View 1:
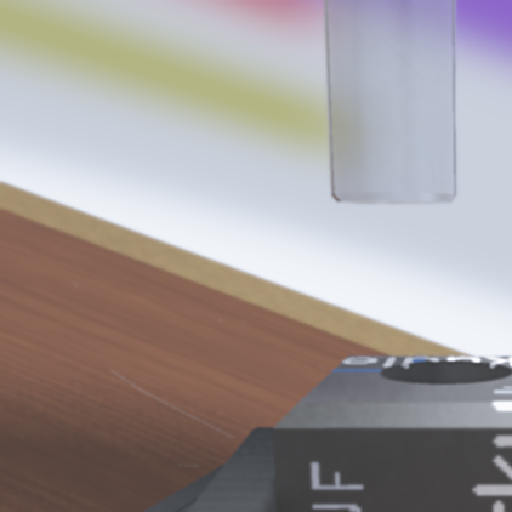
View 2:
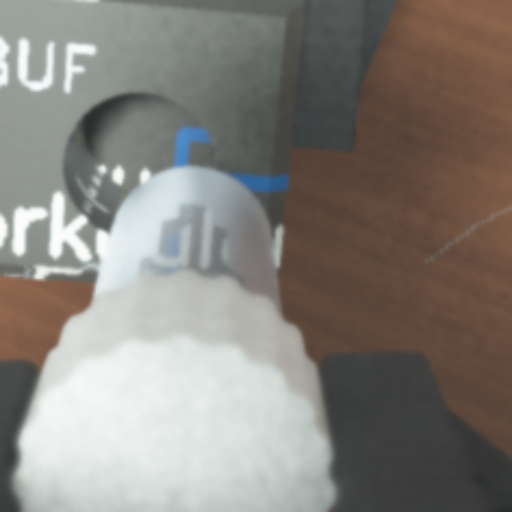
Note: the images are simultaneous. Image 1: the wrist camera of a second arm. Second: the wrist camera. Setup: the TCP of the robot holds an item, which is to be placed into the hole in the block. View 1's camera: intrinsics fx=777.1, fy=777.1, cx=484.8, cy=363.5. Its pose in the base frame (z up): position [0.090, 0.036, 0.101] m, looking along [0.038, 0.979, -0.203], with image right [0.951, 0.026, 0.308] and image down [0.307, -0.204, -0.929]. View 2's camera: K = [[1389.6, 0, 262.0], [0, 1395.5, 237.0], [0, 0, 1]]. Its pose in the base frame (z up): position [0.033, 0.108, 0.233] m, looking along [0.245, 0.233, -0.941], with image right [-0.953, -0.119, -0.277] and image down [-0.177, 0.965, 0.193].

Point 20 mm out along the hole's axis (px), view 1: (445, 223)
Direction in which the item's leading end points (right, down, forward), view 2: [-0.03, -0.27, 0.96]
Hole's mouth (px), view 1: (447, 371)
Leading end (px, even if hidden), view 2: (191, 243)
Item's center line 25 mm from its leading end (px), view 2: (186, 321)
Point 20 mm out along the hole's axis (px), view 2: (129, 210)

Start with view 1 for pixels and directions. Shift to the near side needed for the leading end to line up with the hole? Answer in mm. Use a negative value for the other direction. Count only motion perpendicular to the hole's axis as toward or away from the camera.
+2.8
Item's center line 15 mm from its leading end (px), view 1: (392, 87)
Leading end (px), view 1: (394, 202)
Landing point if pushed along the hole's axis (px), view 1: (398, 368)

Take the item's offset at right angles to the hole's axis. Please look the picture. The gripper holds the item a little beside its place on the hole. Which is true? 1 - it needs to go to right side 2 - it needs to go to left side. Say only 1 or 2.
1

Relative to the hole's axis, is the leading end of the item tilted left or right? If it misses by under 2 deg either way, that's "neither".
neither
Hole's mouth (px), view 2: (139, 168)
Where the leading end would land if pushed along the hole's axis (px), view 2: (195, 190)
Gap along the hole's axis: 22.9 mm
